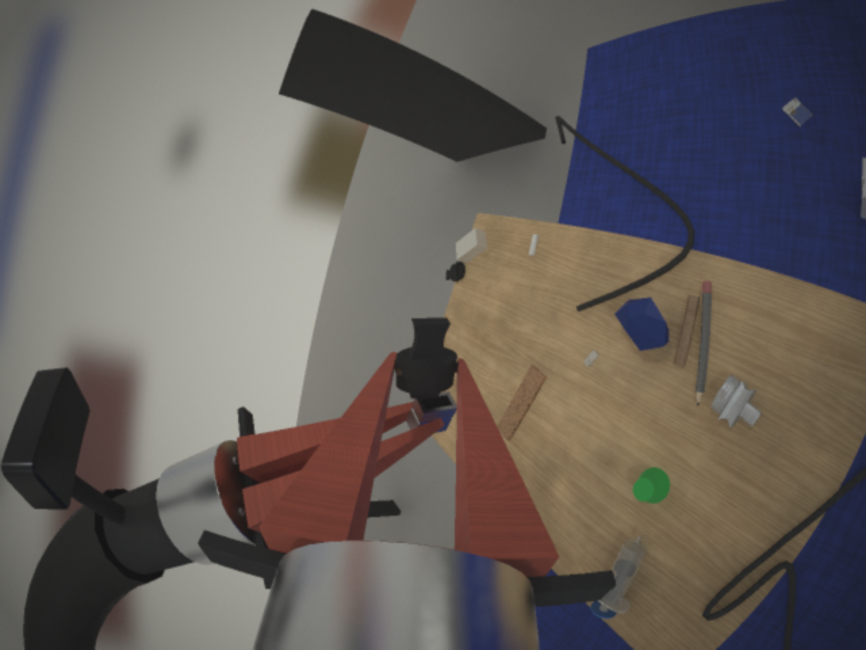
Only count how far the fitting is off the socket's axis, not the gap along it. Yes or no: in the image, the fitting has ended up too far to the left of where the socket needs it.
Yes
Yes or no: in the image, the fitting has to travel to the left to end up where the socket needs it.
No
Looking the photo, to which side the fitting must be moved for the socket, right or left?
Right
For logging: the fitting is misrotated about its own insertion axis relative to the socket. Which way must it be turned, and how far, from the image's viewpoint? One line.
counterclockwise 12 degrees
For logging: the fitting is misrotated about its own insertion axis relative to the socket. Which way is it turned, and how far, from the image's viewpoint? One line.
clockwise 12 degrees
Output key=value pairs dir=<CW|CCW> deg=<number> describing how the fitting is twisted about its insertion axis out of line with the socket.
dir=CW deg=12
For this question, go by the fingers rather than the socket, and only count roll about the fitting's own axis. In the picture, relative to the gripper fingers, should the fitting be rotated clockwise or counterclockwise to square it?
It should be rotated clockwise.
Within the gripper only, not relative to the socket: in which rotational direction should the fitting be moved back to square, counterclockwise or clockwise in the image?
Clockwise
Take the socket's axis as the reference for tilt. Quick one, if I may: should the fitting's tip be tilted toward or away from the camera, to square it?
Away
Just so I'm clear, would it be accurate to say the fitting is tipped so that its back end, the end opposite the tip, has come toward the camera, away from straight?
No
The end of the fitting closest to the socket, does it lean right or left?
It leans right.
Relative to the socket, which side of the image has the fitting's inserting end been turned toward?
Right
